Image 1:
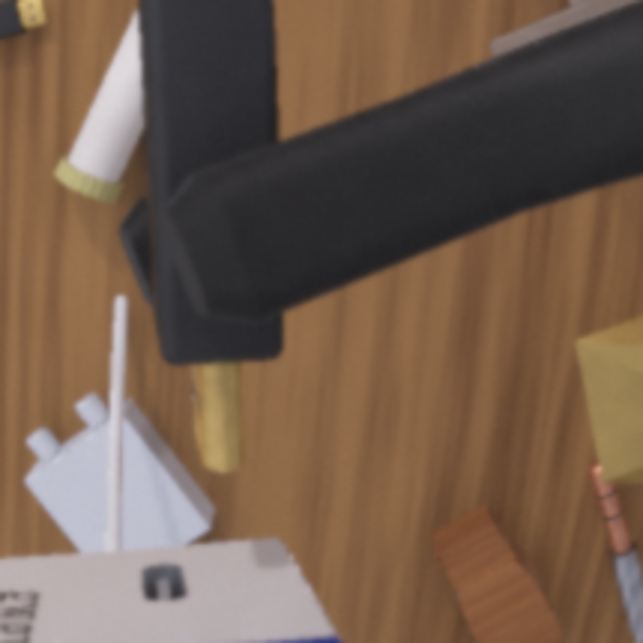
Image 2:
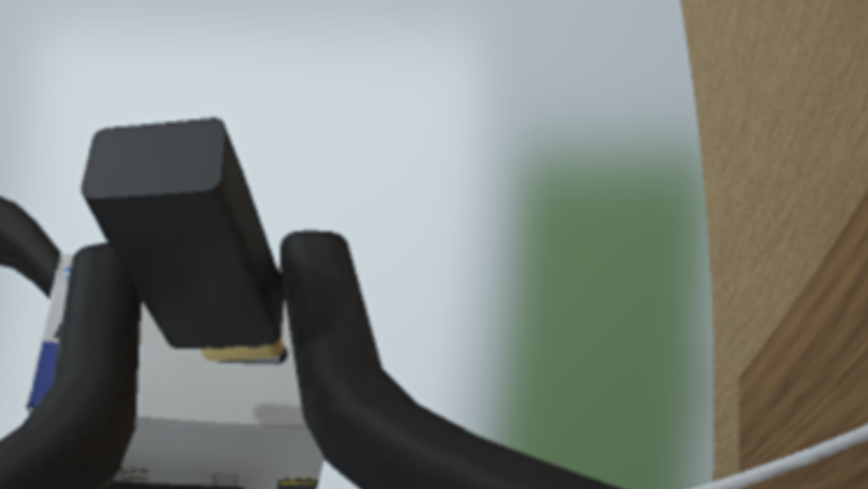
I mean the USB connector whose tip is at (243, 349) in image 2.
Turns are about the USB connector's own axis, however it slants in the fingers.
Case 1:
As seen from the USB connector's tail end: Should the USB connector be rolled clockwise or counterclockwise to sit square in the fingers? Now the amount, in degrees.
7° counterclockwise
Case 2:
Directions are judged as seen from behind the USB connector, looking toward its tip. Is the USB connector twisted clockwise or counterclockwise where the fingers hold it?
Clockwise
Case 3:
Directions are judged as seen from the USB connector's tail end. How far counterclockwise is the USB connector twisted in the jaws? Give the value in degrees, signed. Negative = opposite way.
-7
